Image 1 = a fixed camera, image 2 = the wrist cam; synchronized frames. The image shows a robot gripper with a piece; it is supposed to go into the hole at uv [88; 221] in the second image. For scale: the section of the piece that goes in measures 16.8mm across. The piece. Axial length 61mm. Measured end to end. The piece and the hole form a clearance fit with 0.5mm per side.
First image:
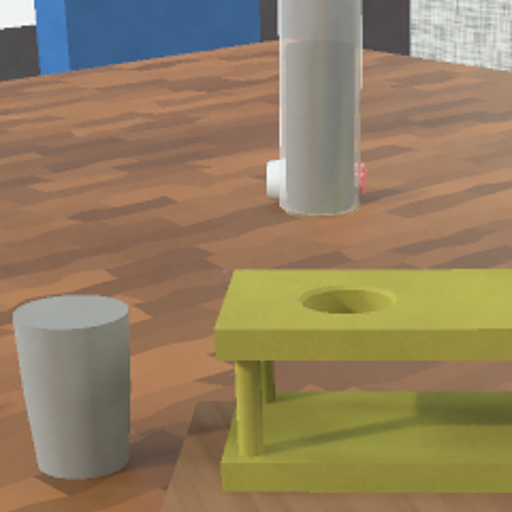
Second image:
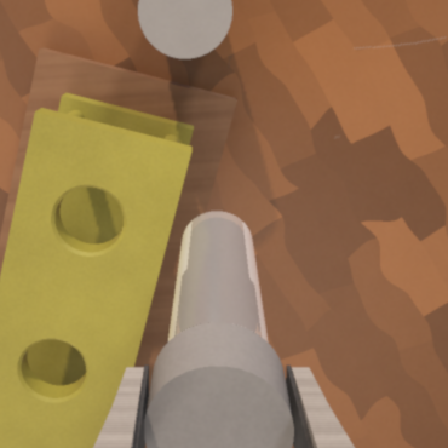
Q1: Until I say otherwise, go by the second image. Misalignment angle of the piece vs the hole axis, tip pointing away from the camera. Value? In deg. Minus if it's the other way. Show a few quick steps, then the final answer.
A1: If it were straight, the piece would be seen about 23° from end-on
It's seen about 24° from end-on
Its back end leans 24 - 23 = 1° farther from the camera, so its tip points closer to the camera
Answer: -1
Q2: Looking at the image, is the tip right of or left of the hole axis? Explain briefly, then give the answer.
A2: Tip at (217, 242), hole at (88, 221)
Gap along the axis ≈ 9.9 mm
Pushed straight in, it lands at (216, 227)
Its miss has a component of 125.6 px right
Scale that way ≈ 3.9 px/mm
Offset = 125.6 / 3.9 = 32.2 mm
Answer: Right
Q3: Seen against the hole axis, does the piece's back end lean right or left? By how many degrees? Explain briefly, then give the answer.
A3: Tip at (217, 242)
50 mm back along its center line: (218, 378)
If it were straight, that would be at (225, 373)
The difference has a component of 5.4 px left
At about 6.5 px/mm, that's 5.4 / 6.5 = 0.8 mm
Its back end leans asin(0.8 / 50) = 1° that way, so its tip points right
Answer: Left, 1°
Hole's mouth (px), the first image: (347, 299)
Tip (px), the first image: (320, 209)
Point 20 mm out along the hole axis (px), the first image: (346, 198)
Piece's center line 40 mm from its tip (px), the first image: (320, 15)
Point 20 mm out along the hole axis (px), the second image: (71, 253)
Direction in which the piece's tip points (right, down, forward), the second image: [0.04, -0.21, 0.98]
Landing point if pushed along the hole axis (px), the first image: (321, 255)
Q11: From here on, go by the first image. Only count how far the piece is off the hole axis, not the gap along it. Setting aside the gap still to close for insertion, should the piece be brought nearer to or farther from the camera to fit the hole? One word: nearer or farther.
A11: nearer
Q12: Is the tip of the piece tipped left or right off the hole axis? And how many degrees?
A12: Left, 1°
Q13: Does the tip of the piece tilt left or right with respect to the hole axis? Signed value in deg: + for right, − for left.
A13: -1
